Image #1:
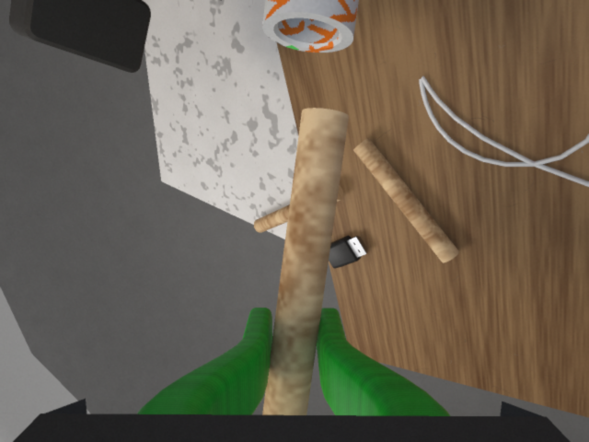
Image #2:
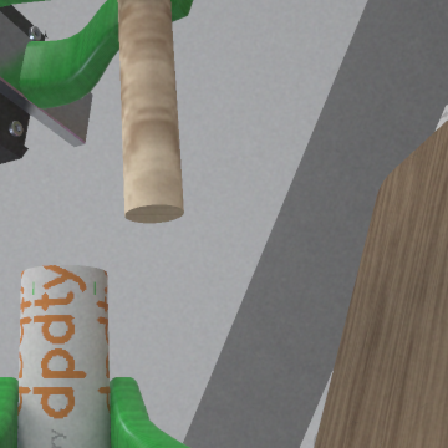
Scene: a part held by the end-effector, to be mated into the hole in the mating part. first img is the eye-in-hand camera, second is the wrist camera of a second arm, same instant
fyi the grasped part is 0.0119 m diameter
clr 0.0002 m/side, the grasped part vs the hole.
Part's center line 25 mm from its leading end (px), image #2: (148, 104)
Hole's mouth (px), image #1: (307, 34)
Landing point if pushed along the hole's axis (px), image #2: (156, 267)
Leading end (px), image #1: (325, 114)

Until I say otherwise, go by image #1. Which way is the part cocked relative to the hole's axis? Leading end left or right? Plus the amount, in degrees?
0°
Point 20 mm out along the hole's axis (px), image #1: (294, 136)
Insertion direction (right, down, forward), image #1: [0.13, -0.99, -0.09]
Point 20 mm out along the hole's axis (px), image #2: (64, 185)

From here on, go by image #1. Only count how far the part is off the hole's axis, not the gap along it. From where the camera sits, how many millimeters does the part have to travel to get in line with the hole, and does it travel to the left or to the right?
6 mm, to the left
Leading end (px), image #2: (154, 214)
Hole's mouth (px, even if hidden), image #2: (64, 274)
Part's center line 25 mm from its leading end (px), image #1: (311, 212)
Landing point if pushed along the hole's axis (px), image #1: (331, 69)

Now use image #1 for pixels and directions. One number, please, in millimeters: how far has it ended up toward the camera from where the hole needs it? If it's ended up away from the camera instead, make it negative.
-18 mm

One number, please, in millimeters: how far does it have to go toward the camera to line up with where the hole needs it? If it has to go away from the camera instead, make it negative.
+18 mm

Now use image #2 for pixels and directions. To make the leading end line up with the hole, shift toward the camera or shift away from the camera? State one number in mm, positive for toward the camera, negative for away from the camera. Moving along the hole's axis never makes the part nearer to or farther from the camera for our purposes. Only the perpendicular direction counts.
-5

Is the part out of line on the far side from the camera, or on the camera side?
On the camera side, 5 mm.

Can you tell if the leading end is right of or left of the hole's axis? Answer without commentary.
Right
